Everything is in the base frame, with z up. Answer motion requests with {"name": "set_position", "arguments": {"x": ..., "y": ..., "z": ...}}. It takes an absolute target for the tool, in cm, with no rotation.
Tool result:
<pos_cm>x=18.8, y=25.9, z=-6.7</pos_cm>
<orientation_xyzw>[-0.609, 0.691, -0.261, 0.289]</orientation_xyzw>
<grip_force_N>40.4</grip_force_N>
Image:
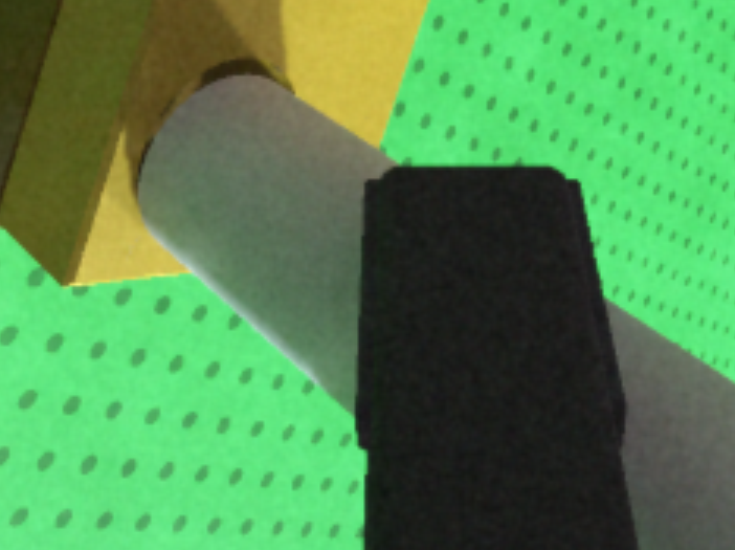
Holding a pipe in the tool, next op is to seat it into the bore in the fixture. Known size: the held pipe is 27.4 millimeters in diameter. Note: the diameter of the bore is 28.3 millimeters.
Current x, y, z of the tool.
x=18.8, y=25.9, z=-6.7
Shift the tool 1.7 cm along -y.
{"name": "set_position", "arguments": {"x": 18.8, "y": 24.2, "z": -6.7}}
